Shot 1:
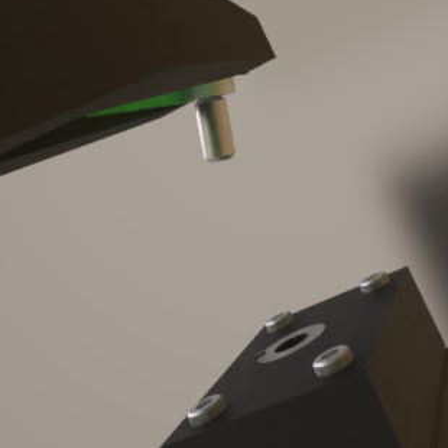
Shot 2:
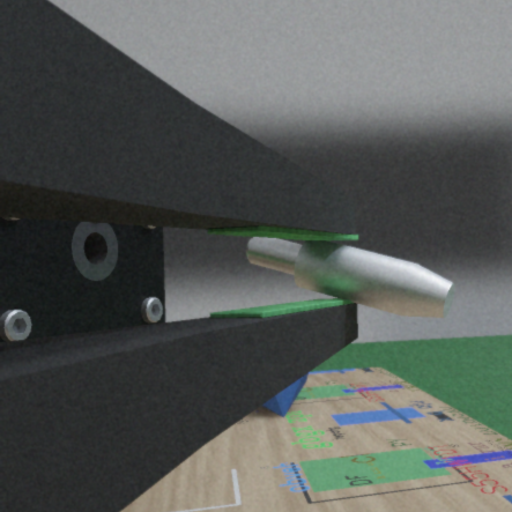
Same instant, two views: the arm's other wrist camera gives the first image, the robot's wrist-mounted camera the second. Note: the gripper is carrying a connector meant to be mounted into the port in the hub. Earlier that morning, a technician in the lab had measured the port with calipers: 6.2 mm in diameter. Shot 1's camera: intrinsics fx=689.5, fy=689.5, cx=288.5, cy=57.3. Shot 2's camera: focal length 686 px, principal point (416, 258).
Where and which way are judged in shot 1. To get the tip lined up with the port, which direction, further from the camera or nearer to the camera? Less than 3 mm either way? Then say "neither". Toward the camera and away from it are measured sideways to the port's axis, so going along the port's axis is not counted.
neither
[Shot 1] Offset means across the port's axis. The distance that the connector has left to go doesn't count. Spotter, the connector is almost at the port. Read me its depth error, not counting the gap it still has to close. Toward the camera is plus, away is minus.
-2 mm
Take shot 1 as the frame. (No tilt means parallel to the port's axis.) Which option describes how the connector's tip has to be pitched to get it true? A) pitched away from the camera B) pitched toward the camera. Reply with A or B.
B
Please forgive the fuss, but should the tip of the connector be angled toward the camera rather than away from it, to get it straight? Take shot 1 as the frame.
Yes
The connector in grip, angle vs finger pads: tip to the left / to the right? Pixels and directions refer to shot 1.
left
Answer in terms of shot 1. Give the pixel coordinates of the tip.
(220, 160)
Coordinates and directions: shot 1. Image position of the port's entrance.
(291, 343)
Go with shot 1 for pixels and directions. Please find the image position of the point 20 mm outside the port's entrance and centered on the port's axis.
(239, 228)
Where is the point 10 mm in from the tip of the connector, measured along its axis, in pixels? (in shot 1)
(210, 102)
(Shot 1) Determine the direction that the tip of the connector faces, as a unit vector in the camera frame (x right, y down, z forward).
[0.18, 0.98, -0.06]
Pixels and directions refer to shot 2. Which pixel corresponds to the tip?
(252, 247)
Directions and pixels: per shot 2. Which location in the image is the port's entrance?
(95, 248)
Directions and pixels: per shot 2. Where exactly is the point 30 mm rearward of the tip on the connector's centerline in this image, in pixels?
(407, 289)
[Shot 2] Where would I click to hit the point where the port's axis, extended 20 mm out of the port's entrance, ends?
(187, 244)
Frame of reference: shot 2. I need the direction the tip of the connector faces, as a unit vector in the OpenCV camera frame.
[-0.93, -0.24, 0.26]
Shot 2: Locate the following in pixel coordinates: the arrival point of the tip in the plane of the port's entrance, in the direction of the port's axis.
(104, 253)
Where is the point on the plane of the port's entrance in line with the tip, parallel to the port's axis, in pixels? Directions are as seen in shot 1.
(300, 335)
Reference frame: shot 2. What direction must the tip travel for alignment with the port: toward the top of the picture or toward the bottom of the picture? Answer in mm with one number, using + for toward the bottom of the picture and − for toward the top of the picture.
-1
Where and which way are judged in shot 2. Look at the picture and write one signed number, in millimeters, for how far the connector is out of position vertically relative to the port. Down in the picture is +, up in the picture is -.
+1 mm
